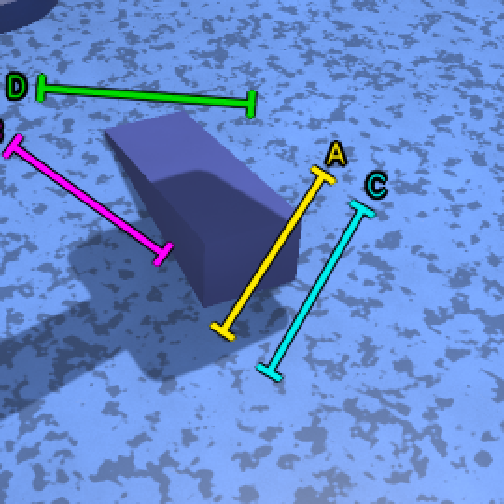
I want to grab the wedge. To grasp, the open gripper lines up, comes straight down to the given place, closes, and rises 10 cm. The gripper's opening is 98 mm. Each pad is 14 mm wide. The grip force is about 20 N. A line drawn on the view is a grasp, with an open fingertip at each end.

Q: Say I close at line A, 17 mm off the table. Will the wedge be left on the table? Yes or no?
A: Yes
